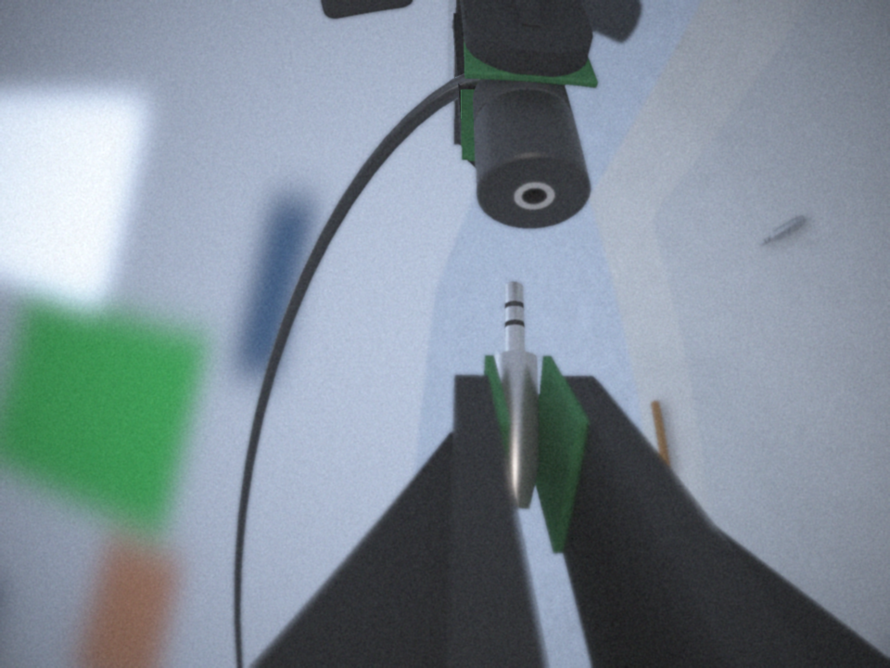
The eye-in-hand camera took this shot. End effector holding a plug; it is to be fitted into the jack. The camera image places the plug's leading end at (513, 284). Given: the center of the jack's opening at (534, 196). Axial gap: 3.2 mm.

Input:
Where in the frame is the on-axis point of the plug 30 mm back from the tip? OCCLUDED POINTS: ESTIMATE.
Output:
(515, 454)

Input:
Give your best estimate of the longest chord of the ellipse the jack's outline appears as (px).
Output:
26 px

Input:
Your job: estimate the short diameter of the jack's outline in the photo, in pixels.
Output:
17 px

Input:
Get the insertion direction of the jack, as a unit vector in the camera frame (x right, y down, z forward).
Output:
[0.01, -0.92, 0.40]

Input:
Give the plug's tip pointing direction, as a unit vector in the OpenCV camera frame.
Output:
[0.04, -0.92, 0.38]

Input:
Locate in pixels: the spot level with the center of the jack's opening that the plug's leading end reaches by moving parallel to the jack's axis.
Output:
(512, 268)

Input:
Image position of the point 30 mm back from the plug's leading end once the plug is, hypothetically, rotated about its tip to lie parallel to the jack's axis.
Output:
(521, 454)

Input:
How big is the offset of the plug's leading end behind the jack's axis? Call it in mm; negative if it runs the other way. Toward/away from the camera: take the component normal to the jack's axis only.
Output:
+19.6

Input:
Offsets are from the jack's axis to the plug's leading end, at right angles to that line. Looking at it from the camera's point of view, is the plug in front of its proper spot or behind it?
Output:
behind

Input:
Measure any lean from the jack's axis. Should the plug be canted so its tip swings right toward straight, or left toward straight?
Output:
Left

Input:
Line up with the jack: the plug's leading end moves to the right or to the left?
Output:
Right

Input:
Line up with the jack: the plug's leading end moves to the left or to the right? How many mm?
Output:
Right, 4.6 mm

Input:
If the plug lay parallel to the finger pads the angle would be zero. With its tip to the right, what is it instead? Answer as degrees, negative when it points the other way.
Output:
+2
